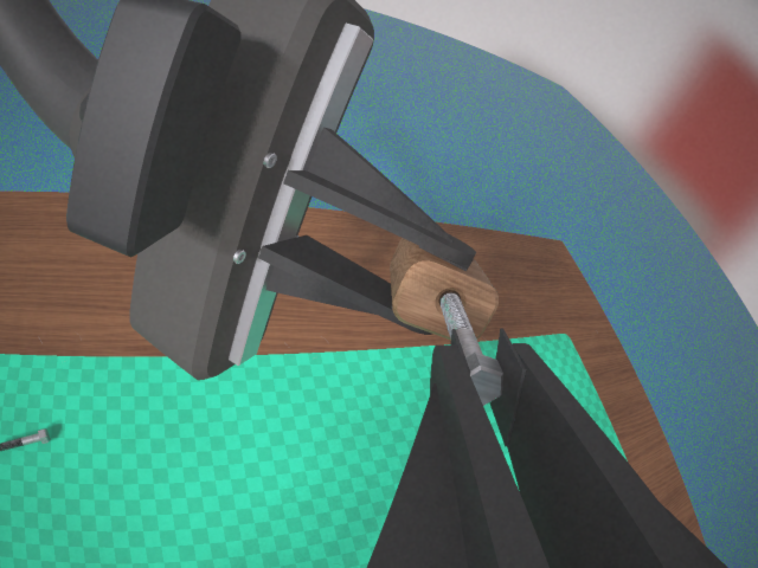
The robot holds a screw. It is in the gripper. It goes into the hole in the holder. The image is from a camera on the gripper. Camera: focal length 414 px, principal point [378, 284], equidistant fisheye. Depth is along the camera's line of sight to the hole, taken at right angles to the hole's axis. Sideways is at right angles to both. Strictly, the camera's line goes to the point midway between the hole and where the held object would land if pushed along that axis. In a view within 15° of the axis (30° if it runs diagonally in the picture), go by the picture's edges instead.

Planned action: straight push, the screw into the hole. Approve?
Yes. It's lined up and straight, so slide it straight in.
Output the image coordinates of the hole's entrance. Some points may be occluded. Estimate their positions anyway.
[450, 302]
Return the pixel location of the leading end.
[450, 302]
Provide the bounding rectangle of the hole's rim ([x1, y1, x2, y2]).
[439, 291, 461, 312]
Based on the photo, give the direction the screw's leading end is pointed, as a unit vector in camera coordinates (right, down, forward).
[0.01, -0.37, 0.93]
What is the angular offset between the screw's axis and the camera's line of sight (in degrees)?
26.0°
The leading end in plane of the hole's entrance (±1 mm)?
yes
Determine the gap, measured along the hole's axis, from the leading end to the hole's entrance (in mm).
0.2 mm
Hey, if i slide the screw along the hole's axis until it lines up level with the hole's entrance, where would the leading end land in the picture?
[450, 301]
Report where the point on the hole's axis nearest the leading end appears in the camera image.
[450, 302]
